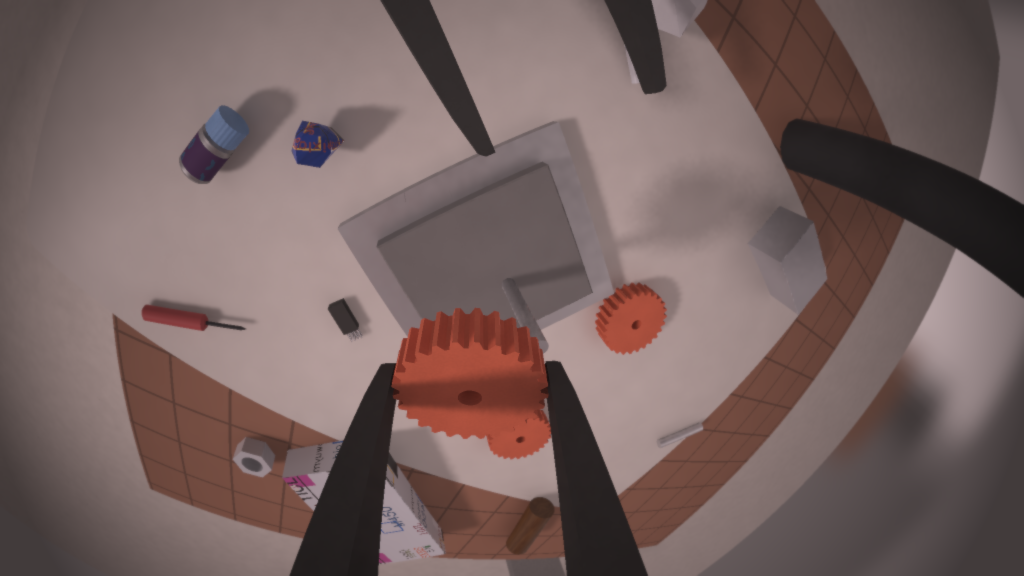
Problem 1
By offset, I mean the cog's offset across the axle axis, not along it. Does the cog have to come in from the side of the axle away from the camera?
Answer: No

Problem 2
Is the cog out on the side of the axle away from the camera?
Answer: No

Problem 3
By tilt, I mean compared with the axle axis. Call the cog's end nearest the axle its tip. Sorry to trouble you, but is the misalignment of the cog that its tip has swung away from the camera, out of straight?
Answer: No

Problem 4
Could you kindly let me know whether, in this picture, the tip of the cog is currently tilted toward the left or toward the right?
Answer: The tip is tilted toward the right.

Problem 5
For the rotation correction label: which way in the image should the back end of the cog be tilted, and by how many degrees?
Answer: Right, 12°

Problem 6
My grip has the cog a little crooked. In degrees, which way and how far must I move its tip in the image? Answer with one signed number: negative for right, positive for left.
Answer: 12°

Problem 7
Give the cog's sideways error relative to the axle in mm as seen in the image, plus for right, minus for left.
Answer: -28.7 mm
